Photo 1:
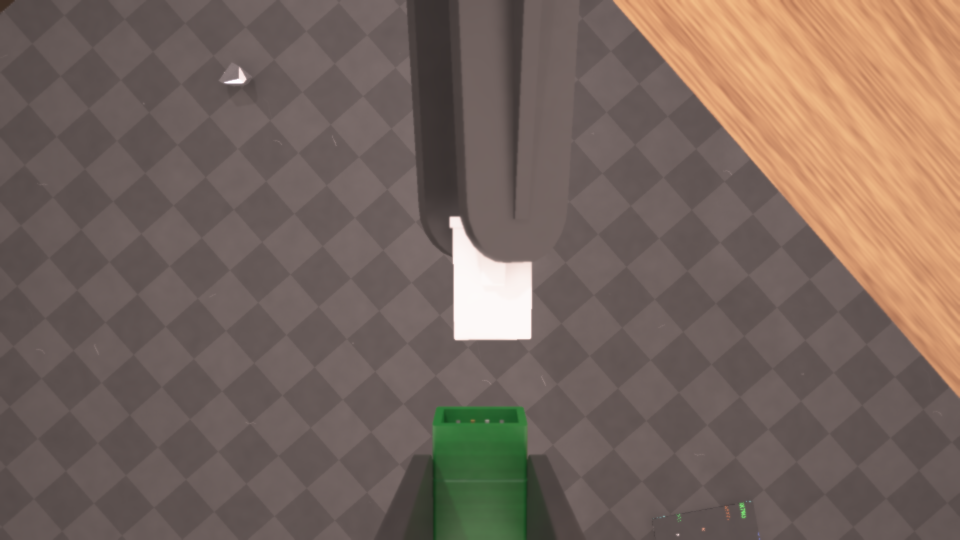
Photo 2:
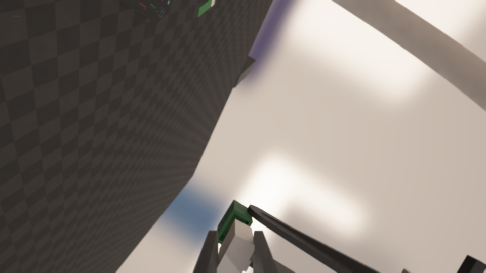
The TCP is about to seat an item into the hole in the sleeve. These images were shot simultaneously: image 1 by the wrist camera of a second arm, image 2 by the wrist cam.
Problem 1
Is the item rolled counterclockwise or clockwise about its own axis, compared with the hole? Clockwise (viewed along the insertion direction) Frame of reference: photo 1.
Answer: counterclockwise
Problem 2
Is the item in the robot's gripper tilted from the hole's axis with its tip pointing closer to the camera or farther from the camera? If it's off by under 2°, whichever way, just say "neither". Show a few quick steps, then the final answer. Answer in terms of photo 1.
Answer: Tip at (491,335)
10 mm back along its center line: (491,286)
If it were straight, that would be at (491,286)
The difference has a component of 0.0 px closer to the camera
At about 0.53 px/mm, that's 0.0 / 0.53 = 0.0 mm
Its back end leans asin(0.0 / 10) = 0° that way
=> neither
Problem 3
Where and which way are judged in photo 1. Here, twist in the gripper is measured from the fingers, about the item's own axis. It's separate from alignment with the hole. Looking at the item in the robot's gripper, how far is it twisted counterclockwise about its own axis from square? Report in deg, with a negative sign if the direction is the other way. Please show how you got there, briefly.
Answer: Across its tip, its midline runs from (454,336) to (528,335)
Square in the fingers, that would run from (458,339) to (521,332)
So it's rolled about 28° clockwise
=> -28
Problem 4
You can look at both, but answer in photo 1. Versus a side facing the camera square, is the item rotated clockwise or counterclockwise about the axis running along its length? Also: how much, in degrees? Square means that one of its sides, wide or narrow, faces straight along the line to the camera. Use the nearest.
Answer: counterclockwise, 4°
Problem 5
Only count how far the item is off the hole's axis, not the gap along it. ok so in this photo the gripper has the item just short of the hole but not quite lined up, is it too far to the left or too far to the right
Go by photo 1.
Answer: too far to the right
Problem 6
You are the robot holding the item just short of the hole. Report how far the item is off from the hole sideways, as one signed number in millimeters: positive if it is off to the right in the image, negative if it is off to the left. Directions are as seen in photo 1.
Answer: +2.3 mm
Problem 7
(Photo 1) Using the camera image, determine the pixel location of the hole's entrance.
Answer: (479,415)
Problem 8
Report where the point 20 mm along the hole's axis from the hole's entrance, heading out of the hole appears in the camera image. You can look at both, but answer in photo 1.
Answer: (479,318)
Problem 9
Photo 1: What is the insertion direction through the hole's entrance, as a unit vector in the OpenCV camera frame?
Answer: [0.00, 1.00, 0.08]
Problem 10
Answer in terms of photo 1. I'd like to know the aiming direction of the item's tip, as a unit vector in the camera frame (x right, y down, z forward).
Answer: [0.00, 1.00, 0.08]
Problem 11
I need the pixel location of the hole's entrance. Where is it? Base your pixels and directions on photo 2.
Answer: (234,230)
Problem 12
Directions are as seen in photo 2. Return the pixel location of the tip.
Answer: (235,237)
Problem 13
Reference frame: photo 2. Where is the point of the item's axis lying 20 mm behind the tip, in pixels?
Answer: (235,255)
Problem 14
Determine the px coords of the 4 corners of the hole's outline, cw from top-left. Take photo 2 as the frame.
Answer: (234,213), (249,222), (233,248), (218,239)
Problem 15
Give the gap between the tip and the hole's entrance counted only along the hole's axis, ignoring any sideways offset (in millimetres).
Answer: 16.4 mm
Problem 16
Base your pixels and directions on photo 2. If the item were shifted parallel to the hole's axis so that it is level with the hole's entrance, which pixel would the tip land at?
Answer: (235,226)
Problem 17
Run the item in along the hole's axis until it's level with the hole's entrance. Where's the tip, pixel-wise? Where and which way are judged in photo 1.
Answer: (491,415)
